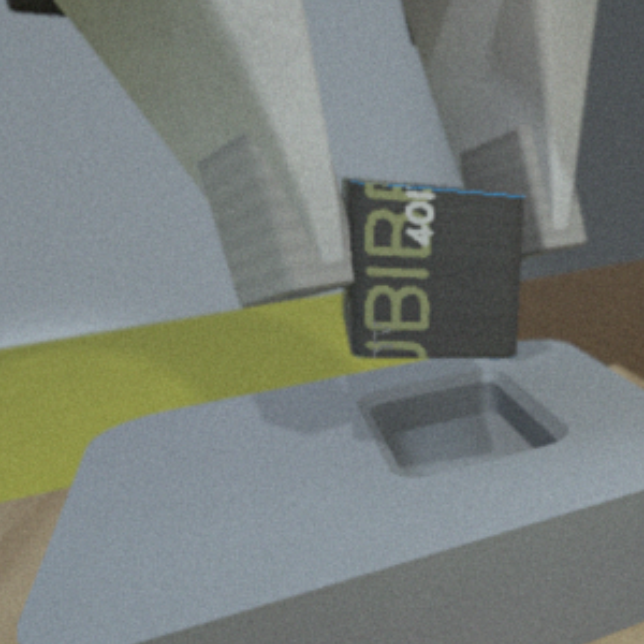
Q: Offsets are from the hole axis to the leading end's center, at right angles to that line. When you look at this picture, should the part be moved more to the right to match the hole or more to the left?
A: right
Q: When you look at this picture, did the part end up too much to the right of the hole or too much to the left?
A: left
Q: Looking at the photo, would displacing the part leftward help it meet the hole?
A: No
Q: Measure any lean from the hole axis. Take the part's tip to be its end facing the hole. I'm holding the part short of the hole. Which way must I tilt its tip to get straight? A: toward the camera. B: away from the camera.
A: B
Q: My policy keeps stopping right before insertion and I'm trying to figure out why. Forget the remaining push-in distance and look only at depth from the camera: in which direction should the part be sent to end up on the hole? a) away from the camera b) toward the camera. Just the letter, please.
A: a
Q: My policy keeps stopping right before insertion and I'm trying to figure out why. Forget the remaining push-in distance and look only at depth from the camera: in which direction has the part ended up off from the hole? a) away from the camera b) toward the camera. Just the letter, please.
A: b
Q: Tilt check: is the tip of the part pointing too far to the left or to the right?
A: left
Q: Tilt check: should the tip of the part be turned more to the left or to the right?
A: right
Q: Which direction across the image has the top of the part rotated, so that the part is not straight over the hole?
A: Right
